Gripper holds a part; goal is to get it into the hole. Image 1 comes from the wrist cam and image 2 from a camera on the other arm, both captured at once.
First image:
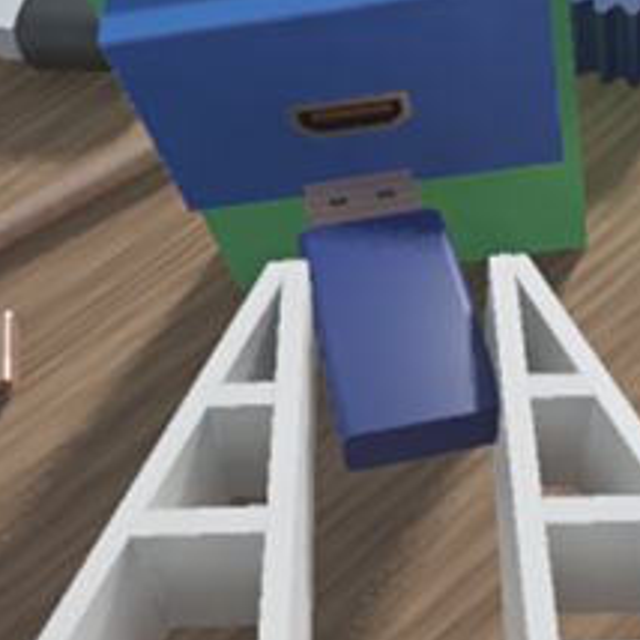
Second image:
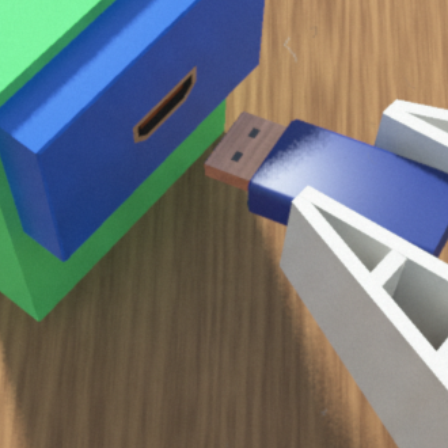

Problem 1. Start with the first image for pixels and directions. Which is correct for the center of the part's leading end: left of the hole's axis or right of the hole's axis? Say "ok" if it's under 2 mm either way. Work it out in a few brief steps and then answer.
Tip at (357,189), hole at (351,116)
Gap along the axis ≈ 12.3 mm
Pushed straight in, it lands at (356,117)
Its miss has a component of 5.0 px right
Scale that way ≈ 7.36 px/mm
Offset = 5.0 / 7.36 = 0.7 mm
Final answer: ok
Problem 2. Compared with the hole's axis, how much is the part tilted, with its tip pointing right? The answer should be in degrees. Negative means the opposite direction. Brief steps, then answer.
Tip at (357,189)
30 mm back along its center line: (405,364)
If it were straight, that would be at (360,392)
The difference has a component of 44.1 px right
At about 8.75 px/mm, that's 44.1 / 8.75 = 5.0 mm
Its back end leans asin(5.0 / 30) = 10° that way, so its tip points left
Final answer: -10
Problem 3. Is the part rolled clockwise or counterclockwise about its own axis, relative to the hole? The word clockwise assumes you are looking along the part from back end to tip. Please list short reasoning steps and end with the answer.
Across its tip, its midline runs from (304,197) to (409,180)
Matched to the hole, that would run from (305,203) to (409,174)
So it's rolled about 9° clockwise
Final answer: Clockwise
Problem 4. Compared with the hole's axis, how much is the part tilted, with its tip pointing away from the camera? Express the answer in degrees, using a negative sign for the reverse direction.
+10
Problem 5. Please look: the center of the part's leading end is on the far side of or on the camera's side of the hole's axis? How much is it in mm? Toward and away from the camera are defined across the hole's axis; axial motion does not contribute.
Far side, 0.2 mm
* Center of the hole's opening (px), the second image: (165,108)
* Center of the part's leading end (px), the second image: (223,146)
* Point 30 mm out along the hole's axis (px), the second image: (303,205)
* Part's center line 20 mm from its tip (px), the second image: (330,185)
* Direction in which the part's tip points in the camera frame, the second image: [-0.88, -0.37, 0.29]
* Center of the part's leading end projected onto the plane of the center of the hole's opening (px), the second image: (167,107)
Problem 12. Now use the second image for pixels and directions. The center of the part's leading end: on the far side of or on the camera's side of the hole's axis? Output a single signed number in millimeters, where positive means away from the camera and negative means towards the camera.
+0.6
